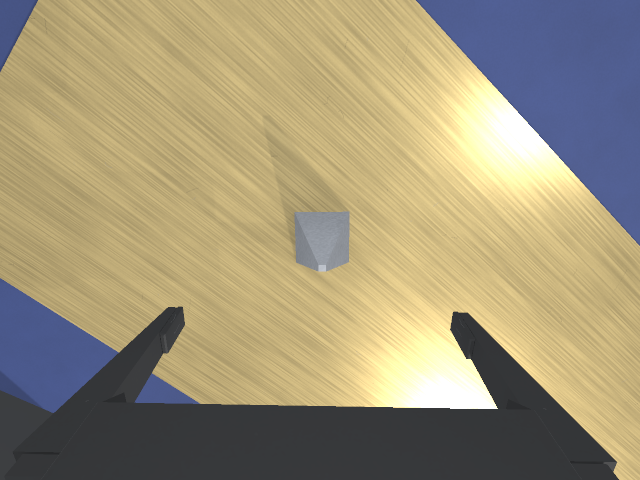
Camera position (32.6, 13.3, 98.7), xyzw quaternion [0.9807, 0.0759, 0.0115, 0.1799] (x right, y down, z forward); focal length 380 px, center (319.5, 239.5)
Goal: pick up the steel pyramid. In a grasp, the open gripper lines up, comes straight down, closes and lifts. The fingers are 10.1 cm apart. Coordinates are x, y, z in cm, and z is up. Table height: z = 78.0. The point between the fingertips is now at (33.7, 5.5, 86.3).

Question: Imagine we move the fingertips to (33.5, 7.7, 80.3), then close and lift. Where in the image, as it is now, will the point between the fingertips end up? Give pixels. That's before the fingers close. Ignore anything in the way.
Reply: (322, 216)

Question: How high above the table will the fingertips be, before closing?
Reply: 2.3 cm

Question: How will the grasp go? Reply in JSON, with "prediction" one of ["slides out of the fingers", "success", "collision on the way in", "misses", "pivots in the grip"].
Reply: {"prediction": "misses"}

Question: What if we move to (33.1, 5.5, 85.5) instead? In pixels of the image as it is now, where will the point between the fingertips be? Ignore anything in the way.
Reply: (303, 305)

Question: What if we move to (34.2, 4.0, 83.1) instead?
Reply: (324, 310)

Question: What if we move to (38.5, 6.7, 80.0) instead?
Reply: (413, 245)

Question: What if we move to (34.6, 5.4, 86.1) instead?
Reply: (339, 321)

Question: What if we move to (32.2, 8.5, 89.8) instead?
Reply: (277, 287)

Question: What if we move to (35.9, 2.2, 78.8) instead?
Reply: (347, 302)

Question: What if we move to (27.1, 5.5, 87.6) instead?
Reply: (125, 312)

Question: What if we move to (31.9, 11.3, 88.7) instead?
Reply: (282, 172)
